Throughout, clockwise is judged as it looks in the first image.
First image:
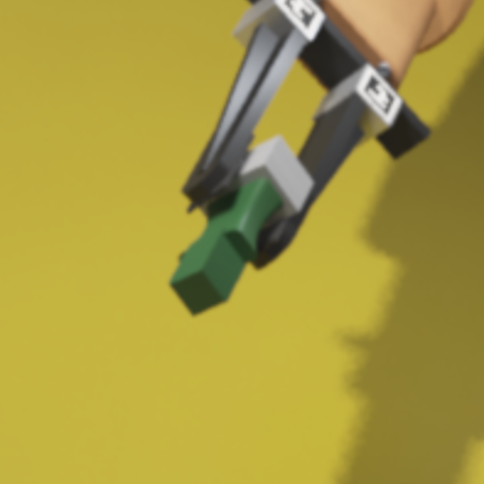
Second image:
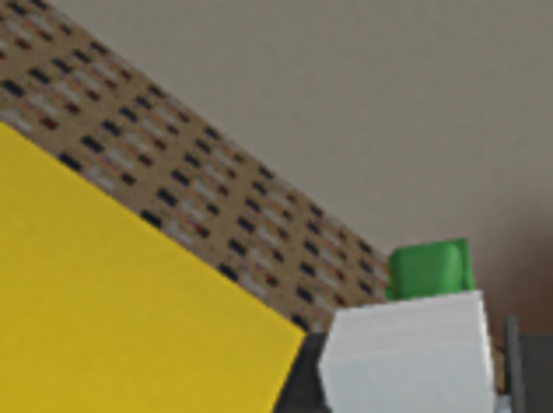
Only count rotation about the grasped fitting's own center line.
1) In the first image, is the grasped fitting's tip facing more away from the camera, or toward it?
toward
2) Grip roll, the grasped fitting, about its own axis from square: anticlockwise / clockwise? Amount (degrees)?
clockwise, 9°
